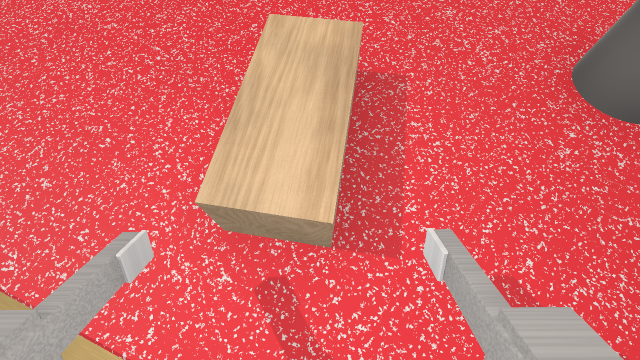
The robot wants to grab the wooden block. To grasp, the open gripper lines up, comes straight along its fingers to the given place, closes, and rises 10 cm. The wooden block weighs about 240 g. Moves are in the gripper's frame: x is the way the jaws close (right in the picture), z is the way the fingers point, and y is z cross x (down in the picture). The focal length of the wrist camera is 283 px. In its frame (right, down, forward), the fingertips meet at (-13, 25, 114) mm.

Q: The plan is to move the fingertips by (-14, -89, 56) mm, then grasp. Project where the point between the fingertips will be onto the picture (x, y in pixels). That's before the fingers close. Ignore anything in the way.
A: (258, 10)

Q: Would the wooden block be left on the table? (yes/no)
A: yes
